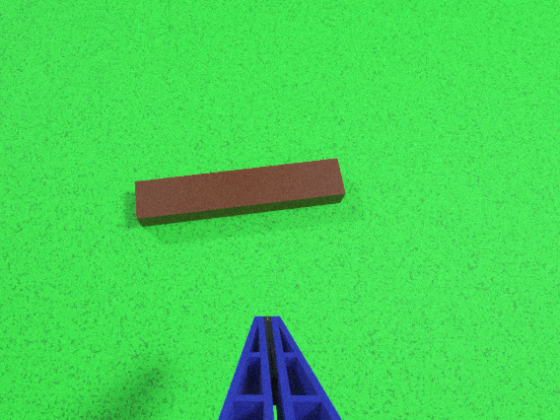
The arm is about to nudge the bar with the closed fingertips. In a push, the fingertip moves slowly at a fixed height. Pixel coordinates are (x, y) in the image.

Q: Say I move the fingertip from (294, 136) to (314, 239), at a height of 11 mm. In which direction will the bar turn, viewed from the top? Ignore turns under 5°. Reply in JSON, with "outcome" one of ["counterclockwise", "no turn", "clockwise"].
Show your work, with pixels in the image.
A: In the image, it goes mostly down.
The center of mass is at (239, 192).
The push's line passes right of the center of mass.
Pushing down, right of the center of mass, turns it clockwise.
Answer: {"outcome": "clockwise"}
